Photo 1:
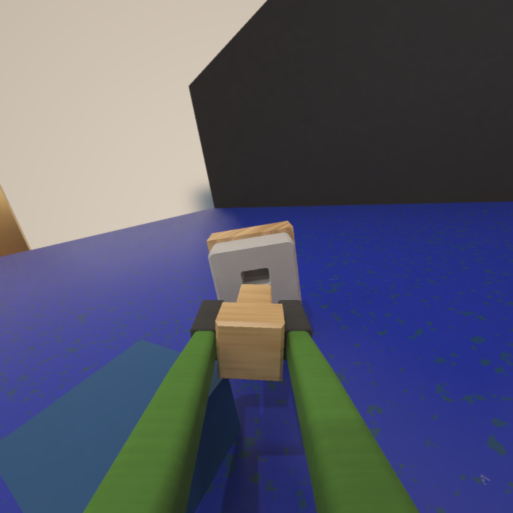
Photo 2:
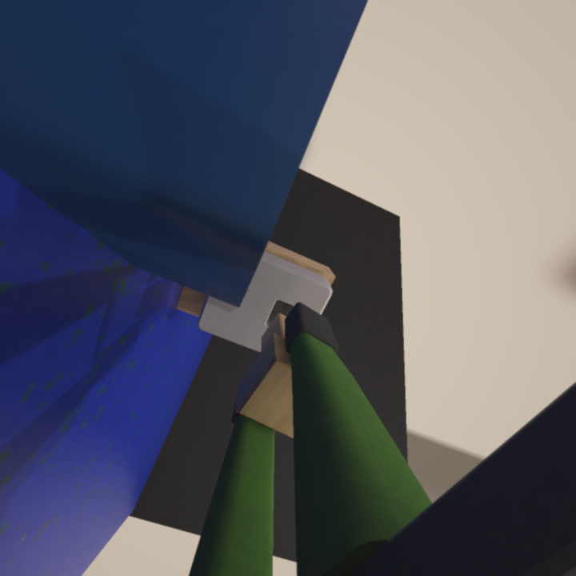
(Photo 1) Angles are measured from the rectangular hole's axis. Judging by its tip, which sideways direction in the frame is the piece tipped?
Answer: Right
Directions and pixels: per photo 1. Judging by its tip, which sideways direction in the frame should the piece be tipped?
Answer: Left
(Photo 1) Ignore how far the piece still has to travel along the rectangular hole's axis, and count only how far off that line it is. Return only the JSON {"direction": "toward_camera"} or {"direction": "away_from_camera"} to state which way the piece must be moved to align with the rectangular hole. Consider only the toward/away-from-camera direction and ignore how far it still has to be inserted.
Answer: {"direction": "toward_camera"}
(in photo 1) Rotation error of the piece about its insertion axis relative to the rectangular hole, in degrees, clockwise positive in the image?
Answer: +9.5
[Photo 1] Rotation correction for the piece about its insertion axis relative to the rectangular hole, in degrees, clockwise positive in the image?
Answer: -9.5
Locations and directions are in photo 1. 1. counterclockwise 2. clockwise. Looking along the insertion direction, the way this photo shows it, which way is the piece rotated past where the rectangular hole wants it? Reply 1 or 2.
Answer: 2
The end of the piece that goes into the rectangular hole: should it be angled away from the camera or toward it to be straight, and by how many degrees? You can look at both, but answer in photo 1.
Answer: Toward the camera, 2.7°
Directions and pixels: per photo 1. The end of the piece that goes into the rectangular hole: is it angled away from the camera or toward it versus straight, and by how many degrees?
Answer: Away from the camera, 2.7°
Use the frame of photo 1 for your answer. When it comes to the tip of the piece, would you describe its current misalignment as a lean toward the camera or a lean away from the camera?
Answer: Away
